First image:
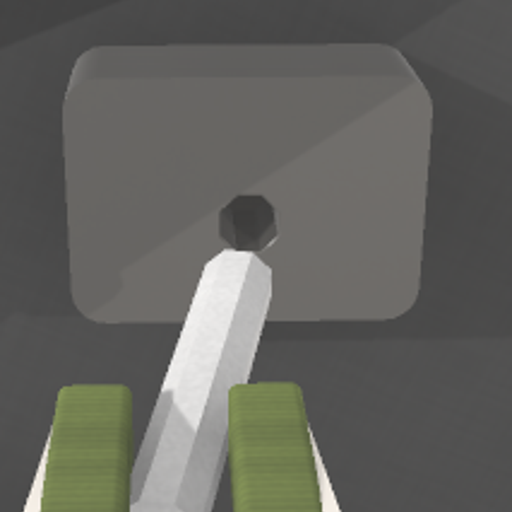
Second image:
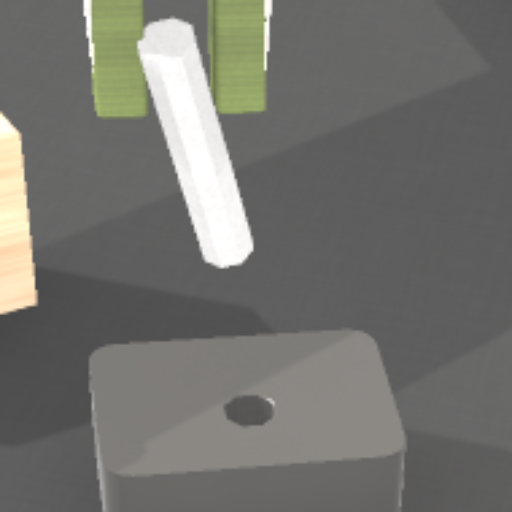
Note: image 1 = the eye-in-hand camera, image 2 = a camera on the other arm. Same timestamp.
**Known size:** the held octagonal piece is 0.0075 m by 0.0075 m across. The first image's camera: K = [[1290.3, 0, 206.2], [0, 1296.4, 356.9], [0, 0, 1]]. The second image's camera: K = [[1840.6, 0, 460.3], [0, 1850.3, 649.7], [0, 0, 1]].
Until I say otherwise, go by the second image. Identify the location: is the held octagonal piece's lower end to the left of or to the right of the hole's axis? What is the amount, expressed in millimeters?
3 mm left

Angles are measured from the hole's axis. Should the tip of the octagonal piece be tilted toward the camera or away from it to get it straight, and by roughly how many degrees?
Toward the camera, 14°

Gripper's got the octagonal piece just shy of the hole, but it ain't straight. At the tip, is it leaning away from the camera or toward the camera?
Away

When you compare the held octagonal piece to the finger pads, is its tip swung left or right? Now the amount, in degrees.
13 deg right

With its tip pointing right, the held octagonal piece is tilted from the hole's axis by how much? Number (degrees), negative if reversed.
11

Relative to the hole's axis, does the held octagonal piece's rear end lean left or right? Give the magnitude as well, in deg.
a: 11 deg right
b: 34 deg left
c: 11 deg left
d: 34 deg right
c

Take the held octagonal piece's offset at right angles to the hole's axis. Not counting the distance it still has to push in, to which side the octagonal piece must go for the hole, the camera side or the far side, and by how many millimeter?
To the camera side, 3 mm.

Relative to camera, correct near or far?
Near
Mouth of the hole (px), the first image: (249, 224)
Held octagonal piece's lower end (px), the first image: (239, 278)
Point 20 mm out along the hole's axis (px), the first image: (258, 283)
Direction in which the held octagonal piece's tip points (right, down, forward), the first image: [0.20, -0.62, 0.76]
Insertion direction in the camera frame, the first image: [-0.02, -0.44, 0.90]
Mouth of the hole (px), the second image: (249, 409)
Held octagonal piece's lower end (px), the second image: (227, 247)
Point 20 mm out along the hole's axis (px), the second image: (249, 303)
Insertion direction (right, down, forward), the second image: [-0.08, 0.71, 0.70]
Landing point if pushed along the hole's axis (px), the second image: (229, 396)
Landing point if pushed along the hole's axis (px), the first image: (229, 197)

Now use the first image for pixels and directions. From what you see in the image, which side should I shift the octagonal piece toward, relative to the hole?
The right

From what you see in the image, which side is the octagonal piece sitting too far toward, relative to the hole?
The left
